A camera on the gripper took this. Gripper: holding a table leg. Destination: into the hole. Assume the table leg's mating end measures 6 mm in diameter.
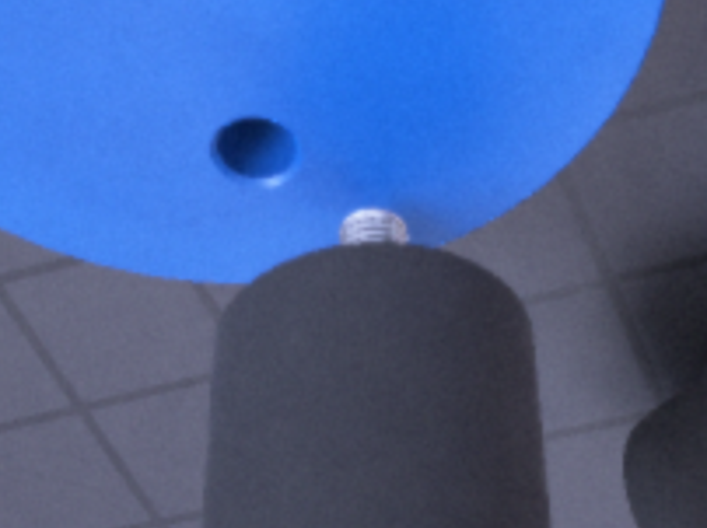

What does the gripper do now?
Swing the table leg's tail end 5° left and 4° to the near side, pivoting on its tip. Shift the table leg 11.1 mm left and 4.2 mm to the near side. Then guide it straight in.
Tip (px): (372, 230)
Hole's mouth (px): (256, 152)
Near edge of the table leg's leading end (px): (377, 207)
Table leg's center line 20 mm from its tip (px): (375, 429)
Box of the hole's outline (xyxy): [216, 121, 296, 183]
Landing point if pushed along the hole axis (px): (375, 205)
